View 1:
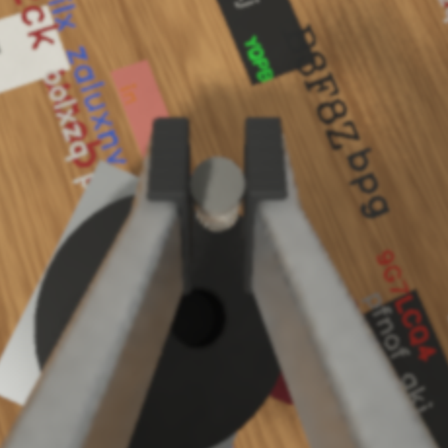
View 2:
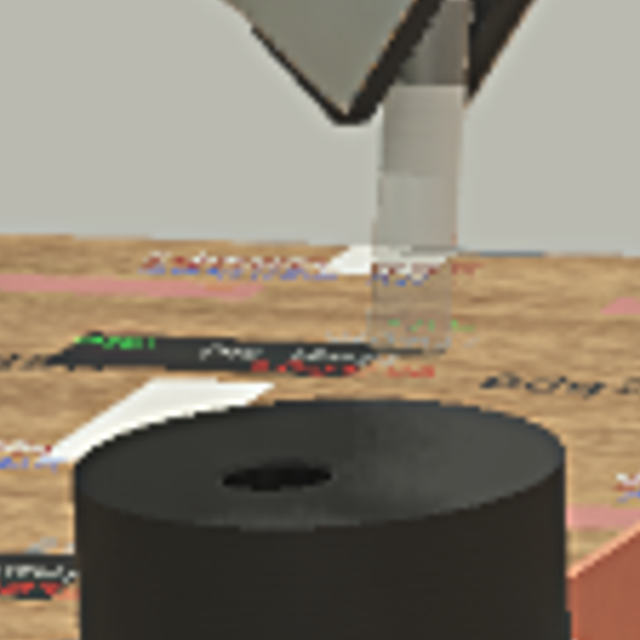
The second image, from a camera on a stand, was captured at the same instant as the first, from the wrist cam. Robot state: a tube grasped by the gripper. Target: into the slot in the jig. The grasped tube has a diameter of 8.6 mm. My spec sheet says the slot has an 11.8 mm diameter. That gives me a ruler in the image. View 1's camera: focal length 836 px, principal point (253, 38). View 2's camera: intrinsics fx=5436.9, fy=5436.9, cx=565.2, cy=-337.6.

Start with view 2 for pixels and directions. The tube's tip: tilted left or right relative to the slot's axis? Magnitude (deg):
Left, 6.0 degrees

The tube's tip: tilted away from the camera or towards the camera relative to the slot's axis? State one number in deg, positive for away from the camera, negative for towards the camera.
-7.3

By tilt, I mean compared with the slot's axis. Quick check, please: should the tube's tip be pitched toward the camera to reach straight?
No

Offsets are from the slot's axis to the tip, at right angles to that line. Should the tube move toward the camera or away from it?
away

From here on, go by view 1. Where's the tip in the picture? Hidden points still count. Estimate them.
(217, 209)

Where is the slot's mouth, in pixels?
(198, 318)

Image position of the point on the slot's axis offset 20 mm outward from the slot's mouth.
(213, 318)

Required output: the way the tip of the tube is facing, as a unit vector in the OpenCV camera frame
[-0.04, 0.30, 0.95]

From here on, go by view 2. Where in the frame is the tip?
(407, 352)

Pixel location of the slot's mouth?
(275, 474)

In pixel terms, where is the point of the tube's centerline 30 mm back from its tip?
(426, 68)

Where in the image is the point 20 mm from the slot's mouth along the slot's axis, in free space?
(268, 293)

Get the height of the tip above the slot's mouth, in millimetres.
16.5 mm

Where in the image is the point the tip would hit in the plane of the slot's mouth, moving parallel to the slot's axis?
(413, 504)

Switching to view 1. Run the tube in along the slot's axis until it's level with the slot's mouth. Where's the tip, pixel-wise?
(205, 218)

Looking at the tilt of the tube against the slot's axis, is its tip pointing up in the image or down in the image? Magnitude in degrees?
Up, 0.6 degrees

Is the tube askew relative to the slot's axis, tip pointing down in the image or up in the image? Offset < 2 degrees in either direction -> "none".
none
